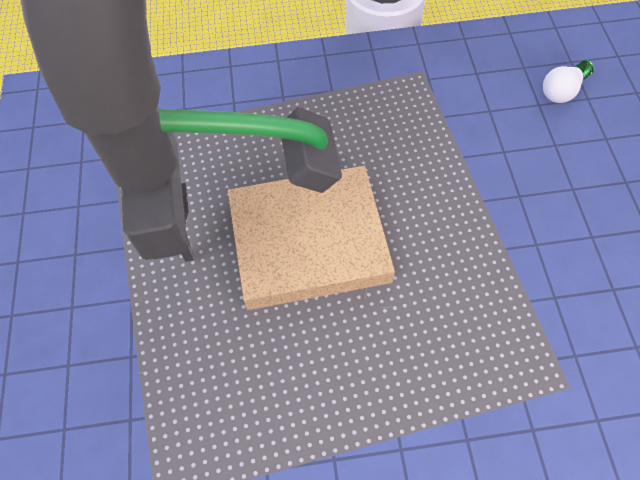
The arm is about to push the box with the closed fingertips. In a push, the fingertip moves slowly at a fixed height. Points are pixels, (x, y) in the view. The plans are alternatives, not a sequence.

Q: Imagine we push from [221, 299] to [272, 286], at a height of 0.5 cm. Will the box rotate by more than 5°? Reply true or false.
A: true

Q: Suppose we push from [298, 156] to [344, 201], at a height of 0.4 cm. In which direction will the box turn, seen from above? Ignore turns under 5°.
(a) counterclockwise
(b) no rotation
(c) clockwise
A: c

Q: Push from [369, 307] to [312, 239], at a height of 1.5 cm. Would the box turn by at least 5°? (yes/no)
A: no

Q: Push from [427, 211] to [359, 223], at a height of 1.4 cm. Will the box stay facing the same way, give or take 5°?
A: Yes.

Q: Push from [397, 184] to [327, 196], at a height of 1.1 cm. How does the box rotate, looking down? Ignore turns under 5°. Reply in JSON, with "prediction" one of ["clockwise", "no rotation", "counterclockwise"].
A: {"prediction": "counterclockwise"}

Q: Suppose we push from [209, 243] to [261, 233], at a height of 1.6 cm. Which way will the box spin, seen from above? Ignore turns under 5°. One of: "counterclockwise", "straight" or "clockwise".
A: straight

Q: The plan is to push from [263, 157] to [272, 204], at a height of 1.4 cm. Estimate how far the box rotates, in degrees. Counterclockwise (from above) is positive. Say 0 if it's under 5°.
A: 7

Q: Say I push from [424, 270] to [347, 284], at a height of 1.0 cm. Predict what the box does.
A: It slides, and turns clockwise by about 20° (seen from above).

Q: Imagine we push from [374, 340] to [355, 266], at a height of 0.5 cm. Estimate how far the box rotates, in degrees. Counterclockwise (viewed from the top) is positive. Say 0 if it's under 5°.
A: 9

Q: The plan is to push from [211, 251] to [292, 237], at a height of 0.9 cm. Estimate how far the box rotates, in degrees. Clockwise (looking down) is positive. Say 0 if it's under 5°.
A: 0

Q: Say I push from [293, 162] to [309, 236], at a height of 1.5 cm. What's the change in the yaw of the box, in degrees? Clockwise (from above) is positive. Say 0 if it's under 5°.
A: 0

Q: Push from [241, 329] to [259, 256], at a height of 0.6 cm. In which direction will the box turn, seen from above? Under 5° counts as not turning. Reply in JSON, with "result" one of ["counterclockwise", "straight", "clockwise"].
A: {"result": "clockwise"}

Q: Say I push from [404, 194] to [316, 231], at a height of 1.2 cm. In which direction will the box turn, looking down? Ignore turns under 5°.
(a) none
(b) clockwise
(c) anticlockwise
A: a

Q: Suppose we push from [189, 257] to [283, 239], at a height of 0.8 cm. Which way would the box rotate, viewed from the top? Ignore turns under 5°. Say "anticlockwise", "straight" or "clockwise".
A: straight
